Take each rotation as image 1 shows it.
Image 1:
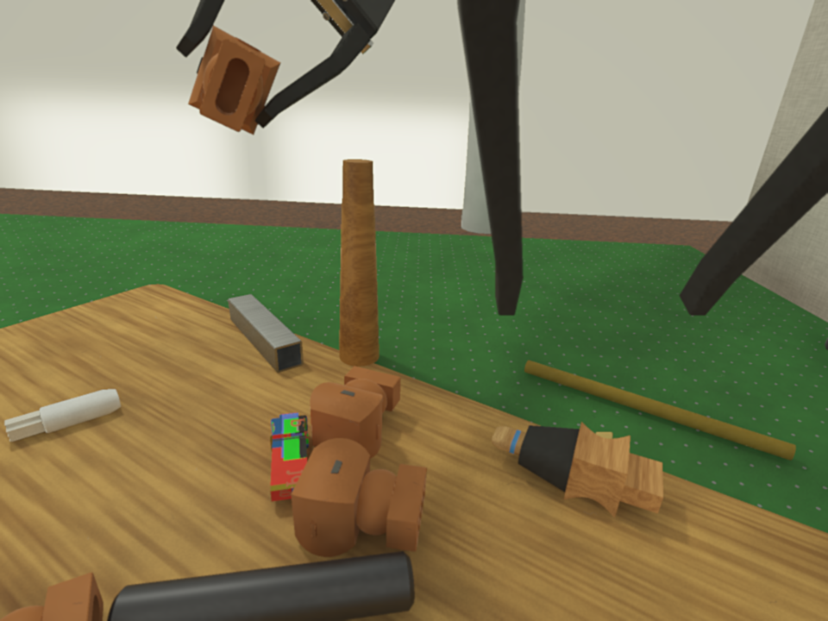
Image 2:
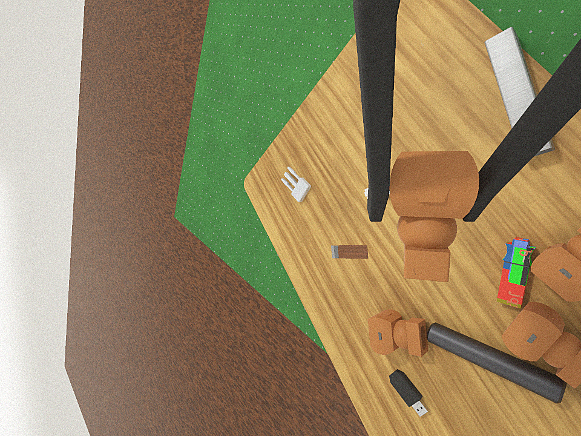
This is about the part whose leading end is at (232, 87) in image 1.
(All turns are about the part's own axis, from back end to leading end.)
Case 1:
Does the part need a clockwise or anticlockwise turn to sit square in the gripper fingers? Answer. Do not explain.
Clockwise
